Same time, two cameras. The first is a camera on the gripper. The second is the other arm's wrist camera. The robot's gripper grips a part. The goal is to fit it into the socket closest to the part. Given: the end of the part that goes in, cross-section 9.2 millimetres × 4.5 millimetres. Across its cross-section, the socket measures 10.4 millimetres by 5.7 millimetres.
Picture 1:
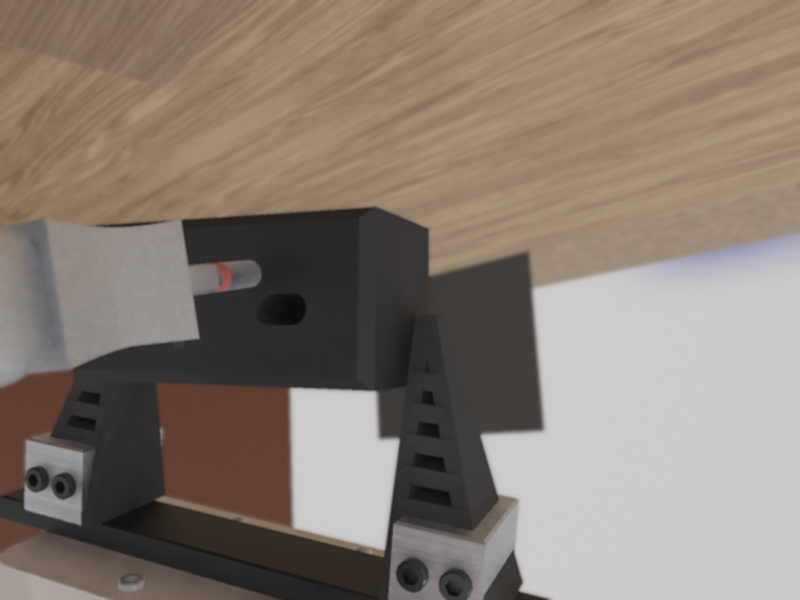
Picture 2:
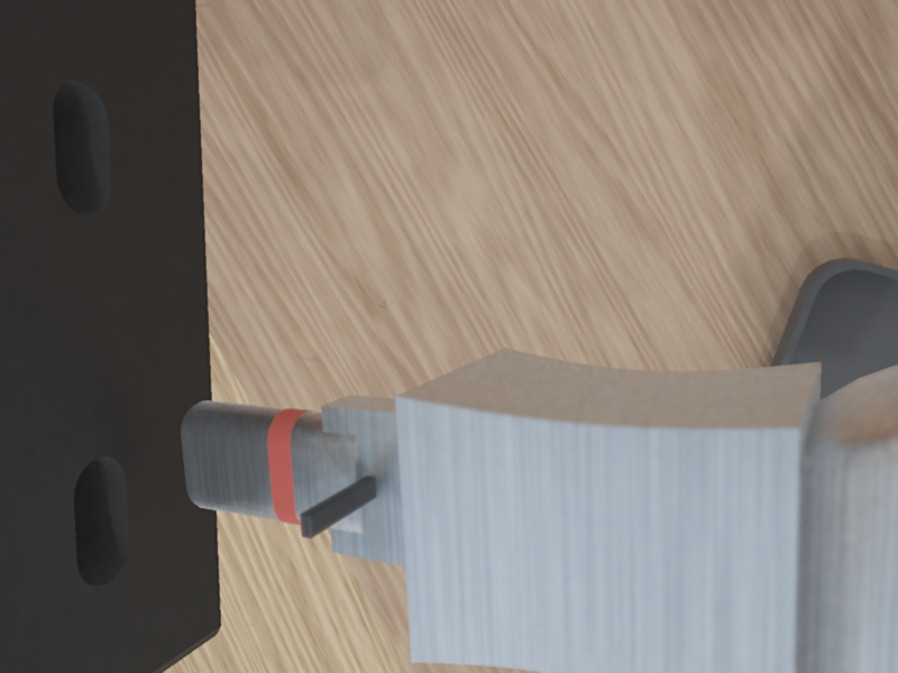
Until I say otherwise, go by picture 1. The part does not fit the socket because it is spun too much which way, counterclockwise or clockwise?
counterclockwise
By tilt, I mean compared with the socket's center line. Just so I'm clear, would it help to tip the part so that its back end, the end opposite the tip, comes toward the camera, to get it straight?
No
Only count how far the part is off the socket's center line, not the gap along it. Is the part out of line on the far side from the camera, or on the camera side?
On the far side from the camera, 5.2 mm.
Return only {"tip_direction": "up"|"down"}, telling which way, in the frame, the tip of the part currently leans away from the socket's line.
{"tip_direction": "up"}
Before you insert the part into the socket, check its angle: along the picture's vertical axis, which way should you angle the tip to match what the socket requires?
Down
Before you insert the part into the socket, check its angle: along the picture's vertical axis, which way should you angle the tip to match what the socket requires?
Down
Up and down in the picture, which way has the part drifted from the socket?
Up
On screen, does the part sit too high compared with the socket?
Yes
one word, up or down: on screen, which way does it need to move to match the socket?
down
